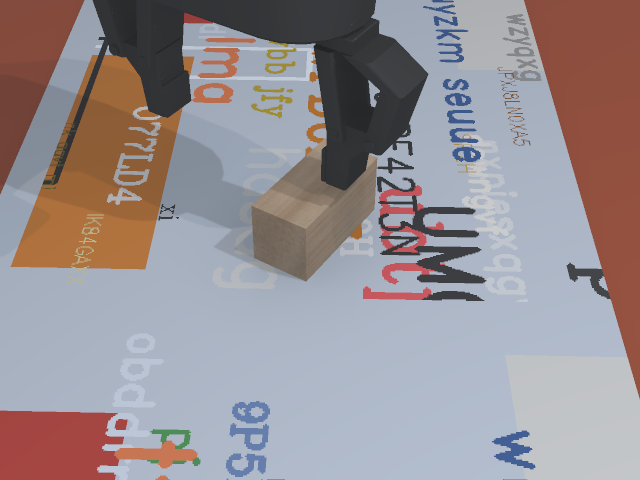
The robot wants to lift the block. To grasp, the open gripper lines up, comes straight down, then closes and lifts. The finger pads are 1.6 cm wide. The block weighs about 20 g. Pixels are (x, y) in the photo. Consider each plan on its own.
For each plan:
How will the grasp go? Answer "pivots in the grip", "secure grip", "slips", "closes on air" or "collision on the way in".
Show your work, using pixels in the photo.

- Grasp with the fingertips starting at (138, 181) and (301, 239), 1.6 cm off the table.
Way in: a finger hits the block at (296, 225).
Answer: collision on the way in

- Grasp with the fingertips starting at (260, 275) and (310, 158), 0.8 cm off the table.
Way in: clear.
The fingers overlap it by 1.9 cm from their tips.
They meet a corner or a slope.
That's too steep for friction to hold.
Answer: slips

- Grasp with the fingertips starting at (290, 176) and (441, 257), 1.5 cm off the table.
Way in: clear.
The fingers overlap it by 1.2 cm from their tips.
Width at the pads: 2.5 cm
Once gripped, the pads press on it head-on.
Weight: about 20 g
Center of mass: (316, 207), 0.7 cm horizontally from the middle of where it's gripped
The pads can hold that.
Answer: secure grip

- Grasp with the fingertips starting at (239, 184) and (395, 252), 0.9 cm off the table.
Way in: clear.
The fingers overlap it by 1.8 cm from their tips.
Width at the pads: 2.4 cm
Once gripped, the pads press on it head-on.
Weight: about 20 g
Center of mass: (316, 207), 0.1 cm horizontally from the middle of where it's gripped
The pads can hold that.
Answer: secure grip

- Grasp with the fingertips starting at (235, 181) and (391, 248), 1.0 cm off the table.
Way in: clear.
The fingers overlap it by 1.7 cm from their tips.
Width at the pads: 2.4 cm
Once gripped, the pads press on it head-on.
Weight: about 20 g
Center of mass: (316, 207), 0.1 cm horizontally from the middle of where it's gripped
The pads can hold that.
Answer: secure grip
